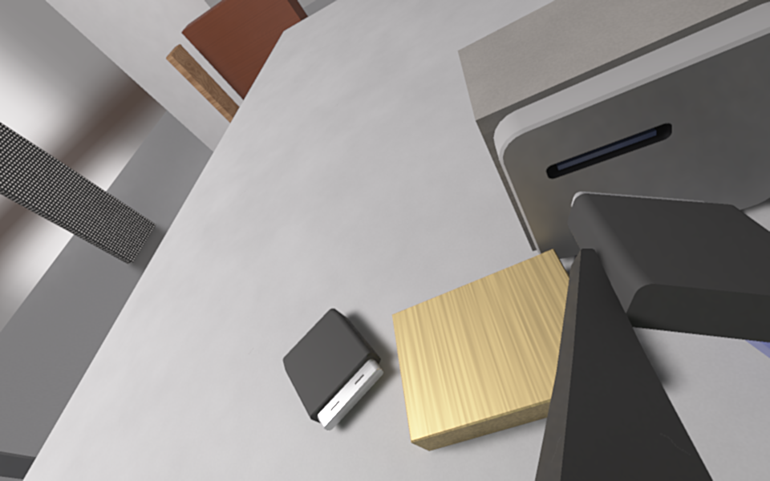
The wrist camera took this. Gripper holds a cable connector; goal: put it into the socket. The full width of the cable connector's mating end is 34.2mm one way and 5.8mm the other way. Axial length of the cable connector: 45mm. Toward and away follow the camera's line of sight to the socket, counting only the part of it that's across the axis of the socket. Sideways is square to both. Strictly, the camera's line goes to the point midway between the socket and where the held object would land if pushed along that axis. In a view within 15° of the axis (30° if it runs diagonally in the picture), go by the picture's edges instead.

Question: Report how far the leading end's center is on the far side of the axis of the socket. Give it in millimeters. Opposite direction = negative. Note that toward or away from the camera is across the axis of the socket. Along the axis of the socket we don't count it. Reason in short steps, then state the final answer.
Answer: Leading end at (637, 205), socket at (605, 152)
Gap along the axis ≈ 19.9 mm
Pushed straight in, it lands at (610, 159)
Its miss has a component of 7.6 px farther from the camera
Scale that way ≈ 2.25 px/mm
Offset = 7.6 / 2.25 = 3.4 mm
Answer: 3.4
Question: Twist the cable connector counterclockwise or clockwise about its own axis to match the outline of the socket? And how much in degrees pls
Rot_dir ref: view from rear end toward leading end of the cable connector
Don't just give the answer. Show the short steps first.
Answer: Across its leading end, its midline runs from (633, 214) to (641, 195)
Matched to the socket, that would run from (639, 213) to (635, 196)
So it's rolled about 29° clockwise
Answer: counterclockwise, 29°
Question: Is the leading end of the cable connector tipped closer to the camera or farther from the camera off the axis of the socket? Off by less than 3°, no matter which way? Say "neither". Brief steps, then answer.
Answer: If it were straight, the cable connector would be seen about 54° from end-on
It's seen about 35° from end-on
Its rear end leans 54 - 35 = 19° closer to the camera, so its leading end points farther from the camera
Answer: farther
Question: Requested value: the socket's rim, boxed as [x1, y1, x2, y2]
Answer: [546, 123, 672, 178]
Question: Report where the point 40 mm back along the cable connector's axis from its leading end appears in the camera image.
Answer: (723, 299)
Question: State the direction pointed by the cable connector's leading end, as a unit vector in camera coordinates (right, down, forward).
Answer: [0.14, -0.51, 0.85]
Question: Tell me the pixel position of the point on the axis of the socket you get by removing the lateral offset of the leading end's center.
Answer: (632, 199)
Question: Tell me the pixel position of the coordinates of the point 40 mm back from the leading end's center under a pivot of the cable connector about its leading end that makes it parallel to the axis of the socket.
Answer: (716, 342)
